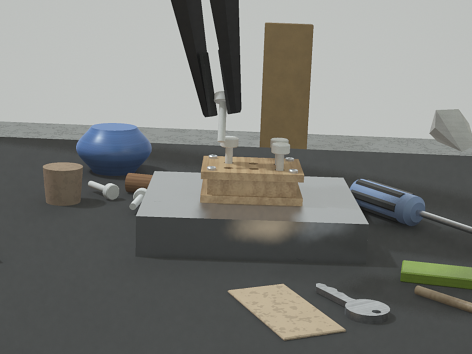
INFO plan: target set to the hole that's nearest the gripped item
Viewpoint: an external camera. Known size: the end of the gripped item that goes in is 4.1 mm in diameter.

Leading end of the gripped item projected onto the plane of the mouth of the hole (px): [220, 167]
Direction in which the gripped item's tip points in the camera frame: [-0.05, 0.98, -0.21]
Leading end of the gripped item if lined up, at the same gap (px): [229, 142]
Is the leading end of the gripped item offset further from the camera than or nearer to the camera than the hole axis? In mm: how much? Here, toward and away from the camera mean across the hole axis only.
Can't tell exactly from this view: probably between 3.0 mm nearer and 8.0 mm further. I'd look again from closer, or from another side.
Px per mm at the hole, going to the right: 1.8
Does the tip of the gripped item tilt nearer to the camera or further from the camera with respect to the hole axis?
Nearer
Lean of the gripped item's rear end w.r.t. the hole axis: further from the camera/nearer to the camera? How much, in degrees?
Further, 25°
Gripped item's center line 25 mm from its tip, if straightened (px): [222, 95]
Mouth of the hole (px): [228, 167]
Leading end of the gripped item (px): [221, 141]
